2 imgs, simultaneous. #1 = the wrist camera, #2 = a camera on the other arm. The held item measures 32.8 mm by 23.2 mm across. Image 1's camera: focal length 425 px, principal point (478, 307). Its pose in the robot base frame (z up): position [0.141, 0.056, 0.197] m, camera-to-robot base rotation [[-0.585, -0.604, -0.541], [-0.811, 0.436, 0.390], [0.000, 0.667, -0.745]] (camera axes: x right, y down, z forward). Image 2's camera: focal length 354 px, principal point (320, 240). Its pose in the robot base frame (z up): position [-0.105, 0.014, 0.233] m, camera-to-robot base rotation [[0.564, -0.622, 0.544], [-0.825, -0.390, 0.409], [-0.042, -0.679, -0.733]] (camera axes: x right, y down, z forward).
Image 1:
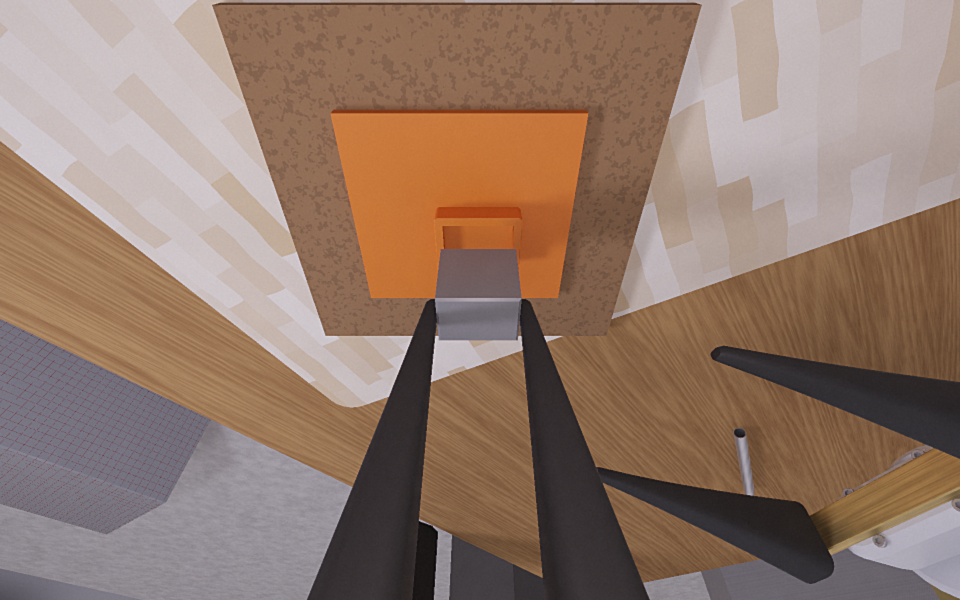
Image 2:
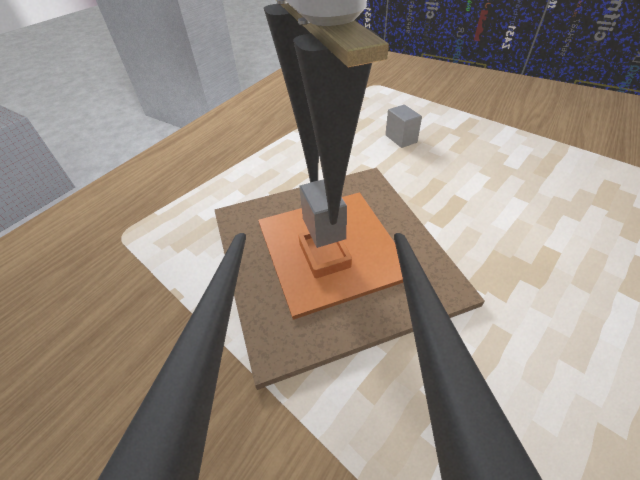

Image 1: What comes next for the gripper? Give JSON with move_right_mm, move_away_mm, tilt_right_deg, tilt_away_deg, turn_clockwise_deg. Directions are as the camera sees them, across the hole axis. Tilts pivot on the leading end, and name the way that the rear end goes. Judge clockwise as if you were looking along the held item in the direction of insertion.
{"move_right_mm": -0.1, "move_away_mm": 0.4, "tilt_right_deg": 0, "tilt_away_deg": 0, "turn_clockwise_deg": 0}
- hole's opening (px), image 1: (478, 247)
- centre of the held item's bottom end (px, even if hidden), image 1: (478, 268)
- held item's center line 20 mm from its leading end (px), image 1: (478, 297)
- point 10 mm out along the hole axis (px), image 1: (478, 259)
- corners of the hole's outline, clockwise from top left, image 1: (442, 225), (514, 225), (511, 267), (445, 267)
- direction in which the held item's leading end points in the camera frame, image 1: [0.00, -0.67, 0.74]
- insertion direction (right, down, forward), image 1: [0.00, -0.67, 0.74]
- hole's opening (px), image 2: (324, 245)
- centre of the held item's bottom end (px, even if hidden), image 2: (323, 229)
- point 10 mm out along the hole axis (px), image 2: (323, 236)
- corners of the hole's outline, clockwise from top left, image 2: (303, 235), (330, 227), (346, 256), (317, 265)
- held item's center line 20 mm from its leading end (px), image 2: (323, 210)
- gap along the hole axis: 18 mm
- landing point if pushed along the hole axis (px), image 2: (324, 245)
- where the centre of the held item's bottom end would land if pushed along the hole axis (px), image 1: (478, 246)
